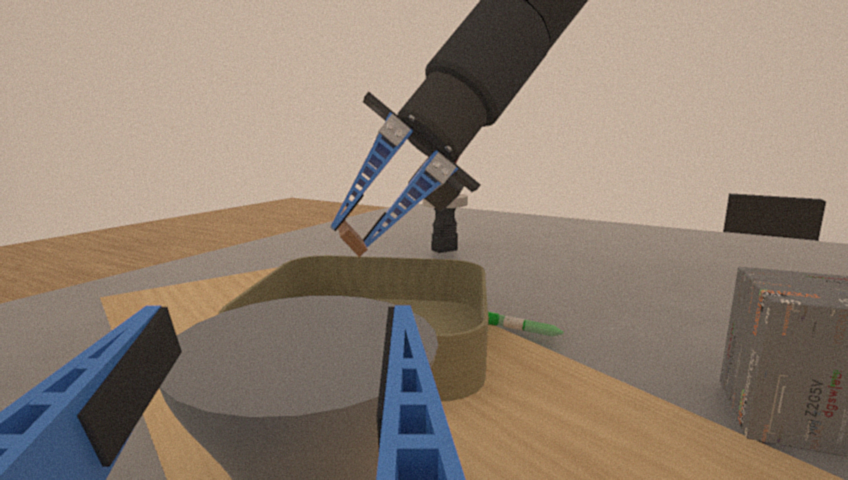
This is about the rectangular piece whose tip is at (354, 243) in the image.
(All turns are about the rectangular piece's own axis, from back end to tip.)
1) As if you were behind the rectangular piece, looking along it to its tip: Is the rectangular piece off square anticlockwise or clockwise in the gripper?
anticlockwise
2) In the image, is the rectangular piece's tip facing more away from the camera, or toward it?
toward
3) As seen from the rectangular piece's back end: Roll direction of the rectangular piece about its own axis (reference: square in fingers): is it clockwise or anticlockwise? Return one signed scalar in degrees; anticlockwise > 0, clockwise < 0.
9
